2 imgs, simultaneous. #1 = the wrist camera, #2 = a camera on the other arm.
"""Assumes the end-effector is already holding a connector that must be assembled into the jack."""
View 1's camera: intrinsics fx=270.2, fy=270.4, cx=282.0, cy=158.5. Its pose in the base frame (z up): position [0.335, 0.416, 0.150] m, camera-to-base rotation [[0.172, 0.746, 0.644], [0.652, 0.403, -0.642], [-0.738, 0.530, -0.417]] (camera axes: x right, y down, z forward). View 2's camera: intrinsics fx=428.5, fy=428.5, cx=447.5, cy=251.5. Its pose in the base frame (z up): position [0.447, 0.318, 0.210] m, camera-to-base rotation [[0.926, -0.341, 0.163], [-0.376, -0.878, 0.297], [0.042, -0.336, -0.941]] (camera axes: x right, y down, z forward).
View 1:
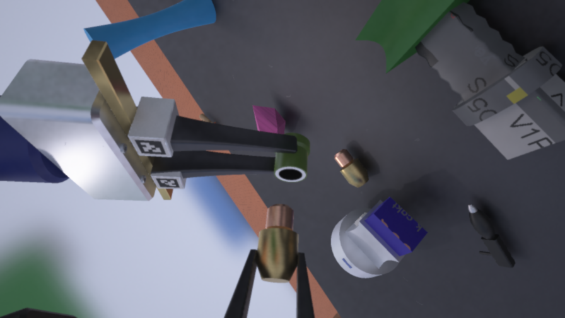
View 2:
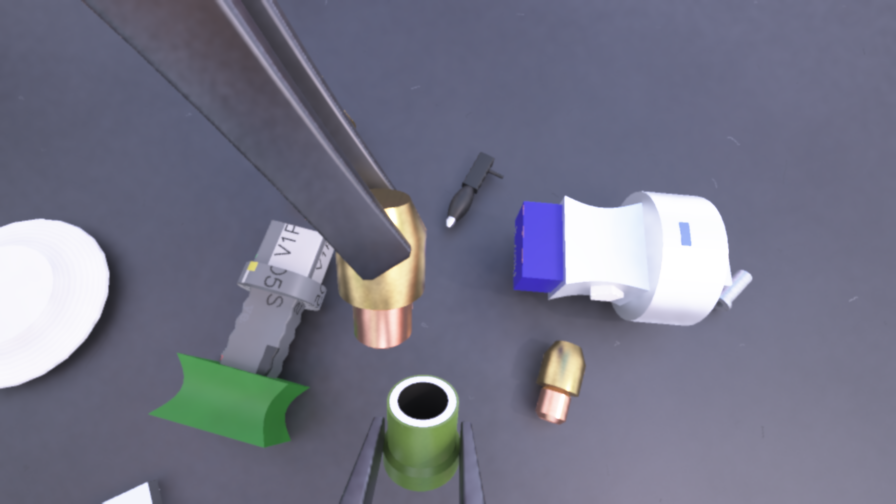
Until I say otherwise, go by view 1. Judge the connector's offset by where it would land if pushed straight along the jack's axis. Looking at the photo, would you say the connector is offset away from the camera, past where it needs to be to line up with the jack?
No
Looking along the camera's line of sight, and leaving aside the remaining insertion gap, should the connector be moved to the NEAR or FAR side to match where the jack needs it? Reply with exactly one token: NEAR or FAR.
FAR
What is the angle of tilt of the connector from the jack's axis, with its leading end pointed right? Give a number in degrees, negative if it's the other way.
0.0
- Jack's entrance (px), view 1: x=290, y=174
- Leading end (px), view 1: x=281, y=207
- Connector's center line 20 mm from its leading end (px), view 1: x=277, y=246
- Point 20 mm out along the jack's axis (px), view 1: x=288, y=206
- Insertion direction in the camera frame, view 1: [0.07, -0.84, 0.53]
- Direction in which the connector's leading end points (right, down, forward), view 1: [0.07, -0.84, 0.53]
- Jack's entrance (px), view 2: x=423, y=400
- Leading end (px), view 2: x=383, y=336
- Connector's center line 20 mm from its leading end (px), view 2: x=381, y=262
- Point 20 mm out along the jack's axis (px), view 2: x=424, y=341
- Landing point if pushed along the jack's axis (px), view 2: x=385, y=412
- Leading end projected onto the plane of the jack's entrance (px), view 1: x=284, y=165
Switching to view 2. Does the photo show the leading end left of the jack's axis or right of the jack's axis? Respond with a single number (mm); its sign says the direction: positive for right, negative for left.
-10.1
